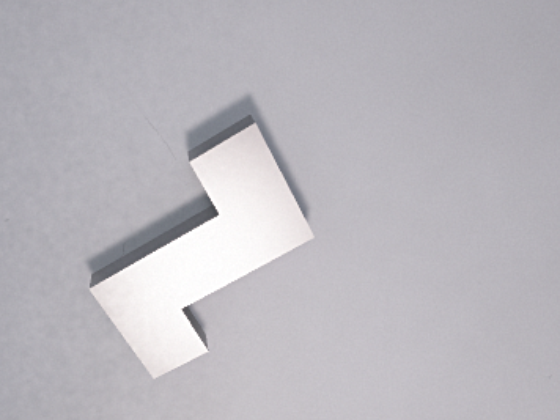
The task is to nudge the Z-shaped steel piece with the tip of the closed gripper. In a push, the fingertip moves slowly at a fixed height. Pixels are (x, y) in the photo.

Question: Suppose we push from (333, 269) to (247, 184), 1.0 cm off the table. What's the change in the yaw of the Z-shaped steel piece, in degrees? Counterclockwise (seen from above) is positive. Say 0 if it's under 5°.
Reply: 32
